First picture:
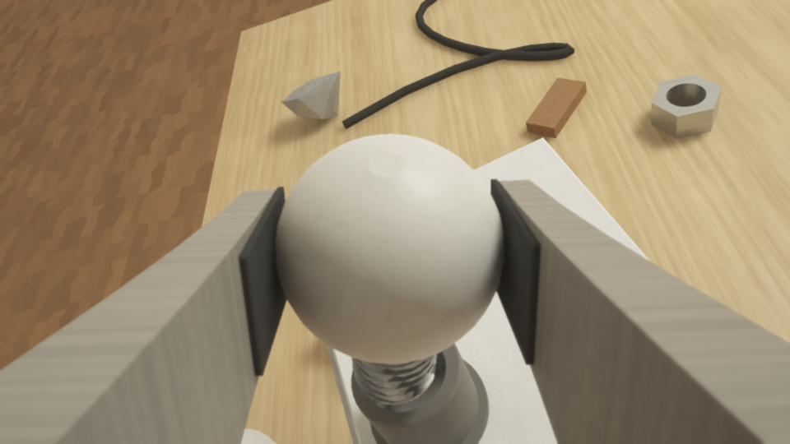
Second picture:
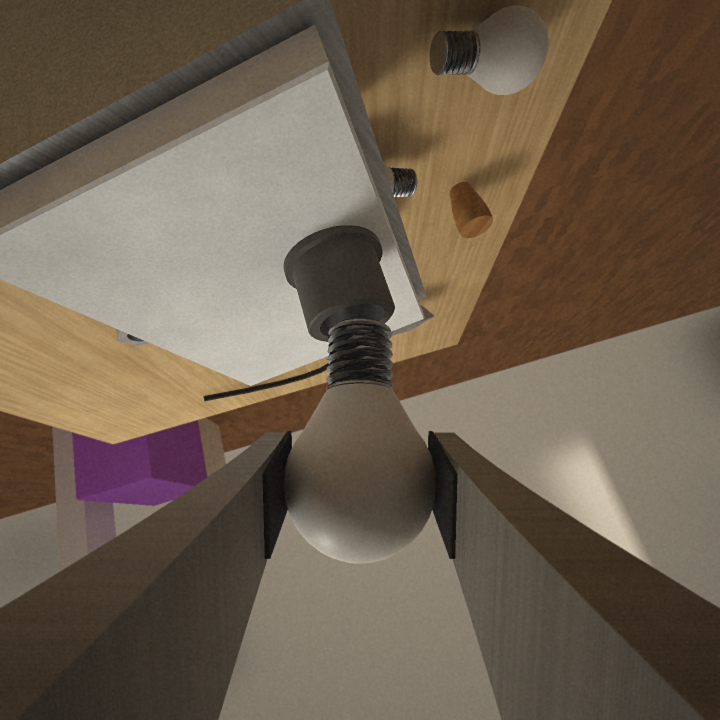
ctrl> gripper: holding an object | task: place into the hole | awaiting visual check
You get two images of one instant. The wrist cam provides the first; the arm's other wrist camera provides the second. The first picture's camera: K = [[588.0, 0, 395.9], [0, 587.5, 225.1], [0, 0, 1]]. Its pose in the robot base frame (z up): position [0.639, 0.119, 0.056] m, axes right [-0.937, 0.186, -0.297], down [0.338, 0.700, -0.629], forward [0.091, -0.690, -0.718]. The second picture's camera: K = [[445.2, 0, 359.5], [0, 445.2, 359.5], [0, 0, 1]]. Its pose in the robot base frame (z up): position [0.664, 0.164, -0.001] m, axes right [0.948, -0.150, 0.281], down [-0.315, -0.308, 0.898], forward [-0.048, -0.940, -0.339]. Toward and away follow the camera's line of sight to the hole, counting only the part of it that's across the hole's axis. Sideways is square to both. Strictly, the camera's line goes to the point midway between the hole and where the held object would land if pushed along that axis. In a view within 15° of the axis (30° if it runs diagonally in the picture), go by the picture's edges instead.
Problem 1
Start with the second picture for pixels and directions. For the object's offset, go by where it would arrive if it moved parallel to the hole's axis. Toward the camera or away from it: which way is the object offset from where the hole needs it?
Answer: Toward
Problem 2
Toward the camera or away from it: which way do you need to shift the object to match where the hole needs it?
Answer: Away
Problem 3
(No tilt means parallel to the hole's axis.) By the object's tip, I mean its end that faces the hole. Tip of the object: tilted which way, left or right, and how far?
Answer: 16.2° to the right
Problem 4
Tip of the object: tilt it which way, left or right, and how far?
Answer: 16.2° to the left
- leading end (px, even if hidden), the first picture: (394, 367)
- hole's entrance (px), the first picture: (404, 370)
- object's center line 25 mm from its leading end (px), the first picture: (391, 296)
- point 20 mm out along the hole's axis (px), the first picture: (373, 321)
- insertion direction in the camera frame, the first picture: [0.30, 0.63, 0.72]
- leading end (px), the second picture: (359, 330)
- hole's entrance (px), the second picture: (352, 321)
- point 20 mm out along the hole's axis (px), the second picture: (374, 391)
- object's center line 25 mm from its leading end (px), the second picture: (359, 425)
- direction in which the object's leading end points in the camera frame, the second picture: [0.00, -0.94, 0.35]
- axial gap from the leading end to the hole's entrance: 4 mm
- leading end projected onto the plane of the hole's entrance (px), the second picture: (356, 318)
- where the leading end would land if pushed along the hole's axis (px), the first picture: (399, 375)
